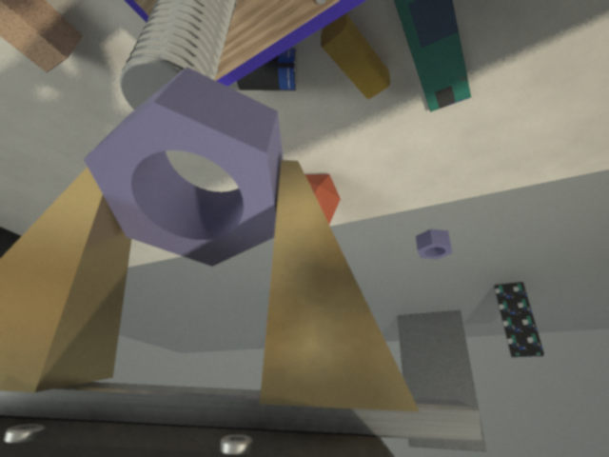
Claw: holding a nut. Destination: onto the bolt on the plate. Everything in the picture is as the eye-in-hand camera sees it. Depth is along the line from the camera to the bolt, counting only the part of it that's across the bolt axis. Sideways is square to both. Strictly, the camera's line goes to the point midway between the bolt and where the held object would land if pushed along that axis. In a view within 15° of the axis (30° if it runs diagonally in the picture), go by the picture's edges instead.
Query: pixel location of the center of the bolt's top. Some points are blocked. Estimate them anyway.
(162,99)
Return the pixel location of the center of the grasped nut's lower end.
(211,153)
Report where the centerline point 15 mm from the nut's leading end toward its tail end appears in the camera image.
(195,186)
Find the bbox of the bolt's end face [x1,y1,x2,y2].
[121, 64, 202, 128]
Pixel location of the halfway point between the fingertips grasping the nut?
(206,166)
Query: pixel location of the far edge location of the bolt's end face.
(157,124)
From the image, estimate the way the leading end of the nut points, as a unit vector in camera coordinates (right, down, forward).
[0.05, -0.67, 0.74]
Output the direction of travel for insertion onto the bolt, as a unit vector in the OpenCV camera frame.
[0.05, -0.86, 0.51]
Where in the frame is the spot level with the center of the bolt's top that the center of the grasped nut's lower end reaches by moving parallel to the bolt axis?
(221,112)
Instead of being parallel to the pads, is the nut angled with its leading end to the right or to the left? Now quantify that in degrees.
right, 1°
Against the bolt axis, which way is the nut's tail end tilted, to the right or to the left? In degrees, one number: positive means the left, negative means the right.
8
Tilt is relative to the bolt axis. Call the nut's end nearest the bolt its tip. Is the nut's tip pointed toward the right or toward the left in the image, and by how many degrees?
Toward the right, 8°
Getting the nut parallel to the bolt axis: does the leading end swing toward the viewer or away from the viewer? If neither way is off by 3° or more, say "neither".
toward
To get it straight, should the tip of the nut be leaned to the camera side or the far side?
Lean it 15° to the camera side.
